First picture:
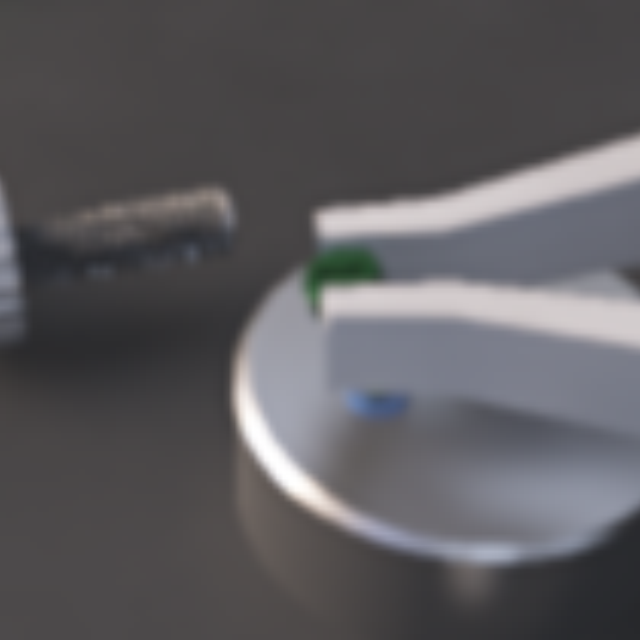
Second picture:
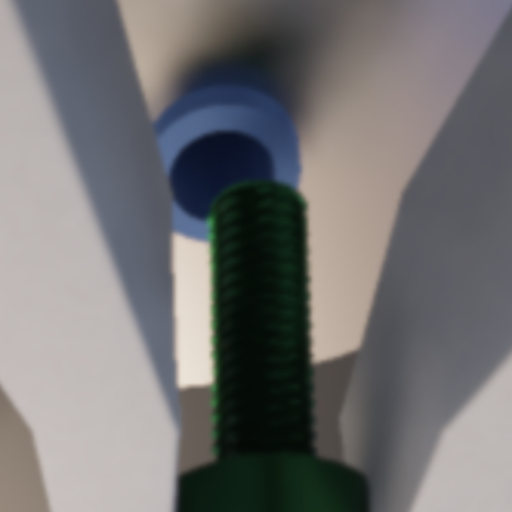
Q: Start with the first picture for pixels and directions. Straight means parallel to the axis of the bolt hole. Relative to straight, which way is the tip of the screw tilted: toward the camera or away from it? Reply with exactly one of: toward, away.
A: away
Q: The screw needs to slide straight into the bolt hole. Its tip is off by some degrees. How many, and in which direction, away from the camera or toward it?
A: 2.3 degrees, away from the camera.
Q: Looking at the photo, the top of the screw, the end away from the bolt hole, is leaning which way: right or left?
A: left
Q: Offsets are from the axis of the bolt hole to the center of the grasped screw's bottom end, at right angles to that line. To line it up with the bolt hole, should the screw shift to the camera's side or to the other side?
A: the other side
